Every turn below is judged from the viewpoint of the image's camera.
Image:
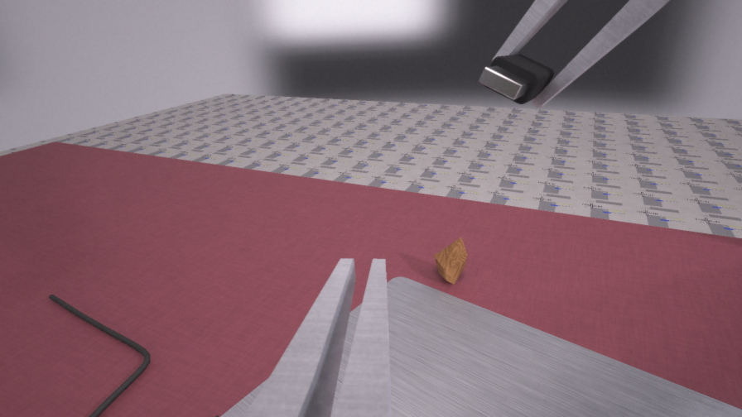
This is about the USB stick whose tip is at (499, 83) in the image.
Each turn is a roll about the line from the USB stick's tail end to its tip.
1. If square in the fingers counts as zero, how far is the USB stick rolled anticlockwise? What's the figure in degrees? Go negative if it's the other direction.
14.1

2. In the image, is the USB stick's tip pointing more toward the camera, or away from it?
toward
